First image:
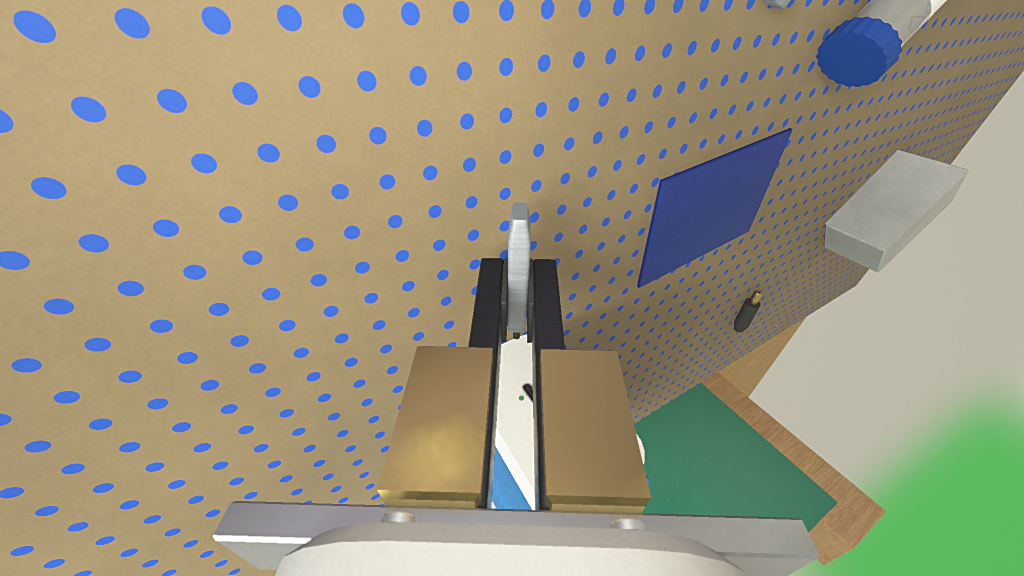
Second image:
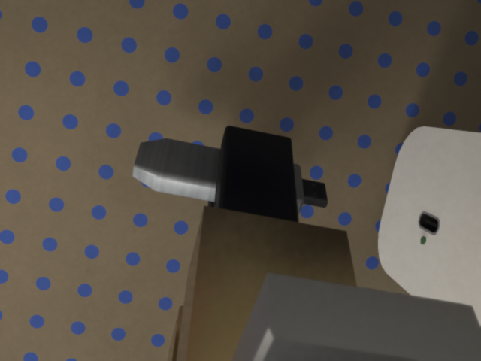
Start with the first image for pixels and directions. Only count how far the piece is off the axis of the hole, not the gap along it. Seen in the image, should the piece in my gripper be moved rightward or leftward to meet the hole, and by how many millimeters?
Rightward, 6.5 mm

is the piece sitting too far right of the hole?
no

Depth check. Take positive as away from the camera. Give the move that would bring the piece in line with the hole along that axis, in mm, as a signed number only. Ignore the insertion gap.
-10.0

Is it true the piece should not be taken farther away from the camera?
Yes

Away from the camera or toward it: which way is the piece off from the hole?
away

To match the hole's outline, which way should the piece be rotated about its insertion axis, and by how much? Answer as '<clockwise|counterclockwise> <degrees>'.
counterclockwise 32

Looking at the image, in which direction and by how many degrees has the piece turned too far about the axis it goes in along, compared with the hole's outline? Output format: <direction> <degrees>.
clockwise 32

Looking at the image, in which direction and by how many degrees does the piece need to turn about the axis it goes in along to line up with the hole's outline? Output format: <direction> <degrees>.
counterclockwise 32
